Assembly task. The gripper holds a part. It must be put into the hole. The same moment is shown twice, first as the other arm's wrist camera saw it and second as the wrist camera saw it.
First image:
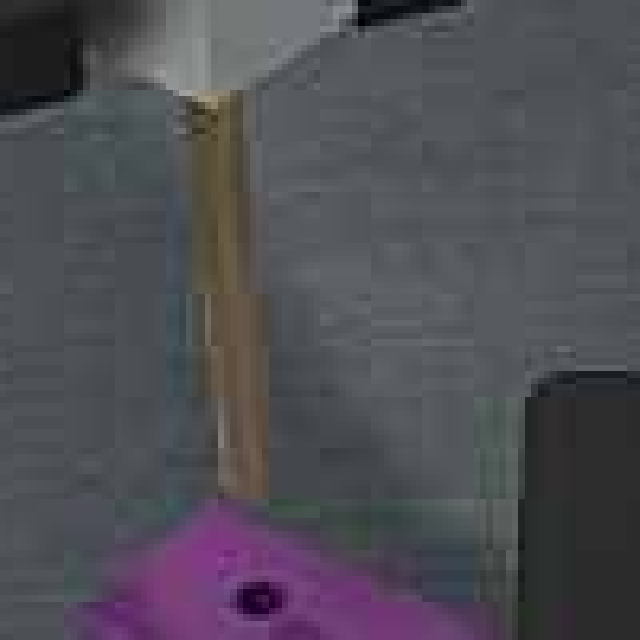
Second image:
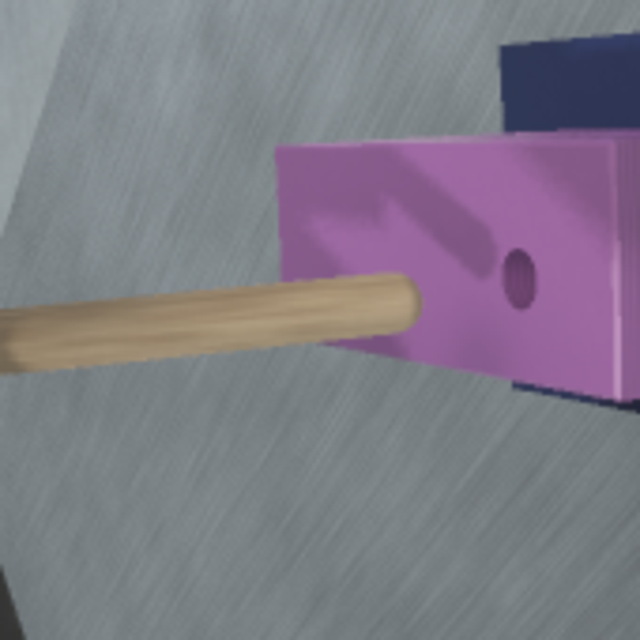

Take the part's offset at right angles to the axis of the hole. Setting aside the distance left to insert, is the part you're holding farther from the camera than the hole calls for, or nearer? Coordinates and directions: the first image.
Farther

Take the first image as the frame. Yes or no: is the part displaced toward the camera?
No

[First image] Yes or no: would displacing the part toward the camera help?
Yes
